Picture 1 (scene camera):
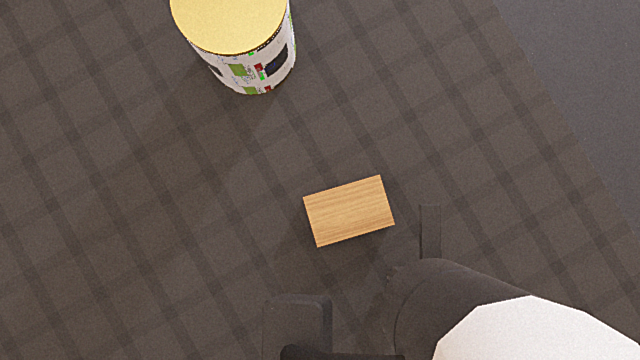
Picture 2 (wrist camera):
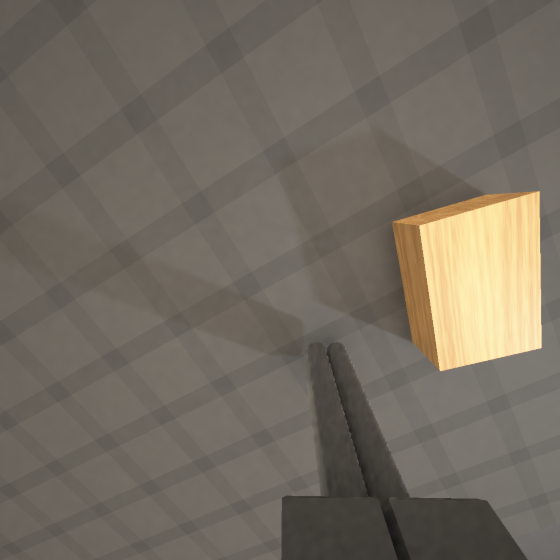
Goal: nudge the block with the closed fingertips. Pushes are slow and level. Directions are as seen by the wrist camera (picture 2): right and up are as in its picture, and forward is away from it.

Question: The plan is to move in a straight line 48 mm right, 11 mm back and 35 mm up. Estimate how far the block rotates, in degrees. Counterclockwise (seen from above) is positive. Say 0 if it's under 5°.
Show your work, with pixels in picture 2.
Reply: The push goes from (325, 362) to (435, 294).
In picture 2, it goes mostly right.
The center of mass is at (463, 282). Projected to the push's height, it's at (459, 280).
The push's line passes through the center of mass.
Pushing right, through the center of mass, slides it with almost no turn.
Answer: 0

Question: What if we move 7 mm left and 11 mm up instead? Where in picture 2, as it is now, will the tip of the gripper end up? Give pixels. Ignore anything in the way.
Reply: (310, 340)

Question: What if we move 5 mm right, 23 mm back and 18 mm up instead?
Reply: (347, 336)
